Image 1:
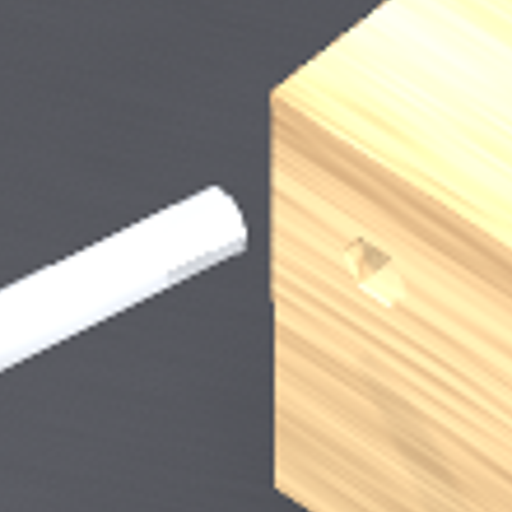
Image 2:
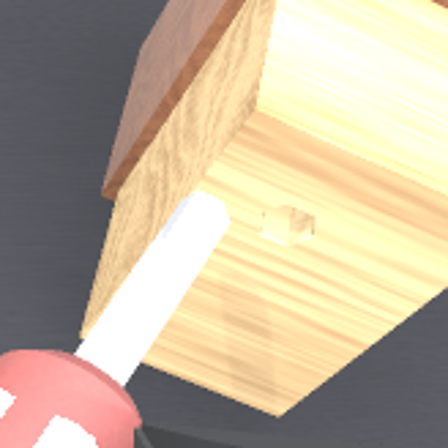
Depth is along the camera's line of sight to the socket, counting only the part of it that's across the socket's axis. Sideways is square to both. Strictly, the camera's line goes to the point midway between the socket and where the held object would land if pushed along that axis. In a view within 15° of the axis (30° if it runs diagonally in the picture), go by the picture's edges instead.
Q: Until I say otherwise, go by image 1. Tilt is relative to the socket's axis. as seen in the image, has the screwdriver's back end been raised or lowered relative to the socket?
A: it's been raised.
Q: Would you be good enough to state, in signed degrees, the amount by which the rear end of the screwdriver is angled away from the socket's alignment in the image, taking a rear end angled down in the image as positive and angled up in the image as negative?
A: -12°
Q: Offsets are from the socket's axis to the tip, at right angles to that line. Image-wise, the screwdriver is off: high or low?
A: High
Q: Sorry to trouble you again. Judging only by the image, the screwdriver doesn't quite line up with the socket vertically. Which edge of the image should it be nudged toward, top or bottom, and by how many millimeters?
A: Bottom, 14 mm
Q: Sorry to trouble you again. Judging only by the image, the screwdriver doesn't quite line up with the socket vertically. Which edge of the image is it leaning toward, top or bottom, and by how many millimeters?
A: Top, 14 mm
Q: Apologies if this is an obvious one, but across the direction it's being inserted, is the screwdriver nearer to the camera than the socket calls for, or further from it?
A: further
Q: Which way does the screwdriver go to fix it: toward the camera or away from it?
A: Toward the camera, 4 mm.
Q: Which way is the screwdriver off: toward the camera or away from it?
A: Away from the camera, 4 mm.
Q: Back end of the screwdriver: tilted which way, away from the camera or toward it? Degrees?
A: Away from the camera, 12°
